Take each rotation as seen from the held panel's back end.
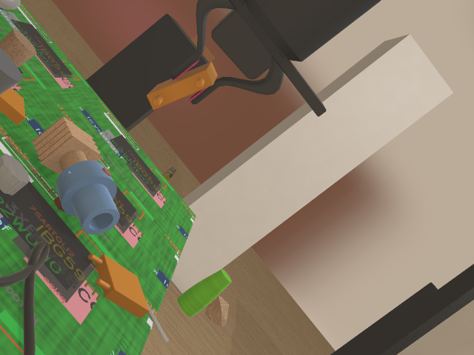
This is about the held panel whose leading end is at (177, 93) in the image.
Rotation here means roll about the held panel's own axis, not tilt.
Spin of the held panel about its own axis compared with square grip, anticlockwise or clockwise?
anticlockwise

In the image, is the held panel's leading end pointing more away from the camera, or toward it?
toward
